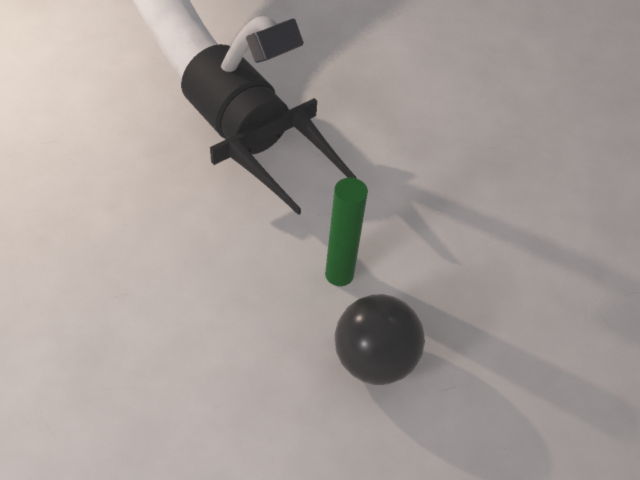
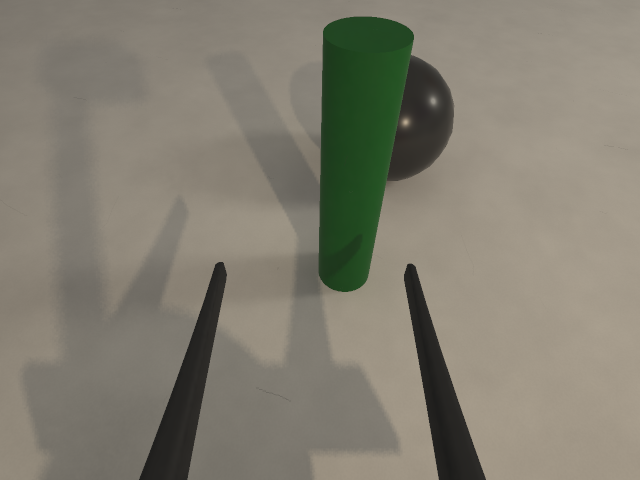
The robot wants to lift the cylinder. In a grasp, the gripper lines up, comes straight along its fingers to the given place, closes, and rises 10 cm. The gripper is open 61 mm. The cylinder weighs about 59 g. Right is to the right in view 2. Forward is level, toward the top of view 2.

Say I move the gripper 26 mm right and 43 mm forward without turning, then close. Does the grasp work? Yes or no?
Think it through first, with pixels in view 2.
Open fingertips: (305, 184) and (452, 186)
Their height above the table: 59 mm
Way in: clear.
The fingers overlap it by 14 mm from their tips.
Width at the pads: 27 mm
Once gripped, the pads press on it about 10° from head-on.
Weight: about 59 g
Center of mass: (352, 186)
The pads can hold that.
Answer: Yes

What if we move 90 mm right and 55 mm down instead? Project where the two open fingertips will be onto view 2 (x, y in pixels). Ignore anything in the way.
(446, 343) and (580, 344)

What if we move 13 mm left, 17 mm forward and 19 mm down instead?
(208, 262) and (358, 264)
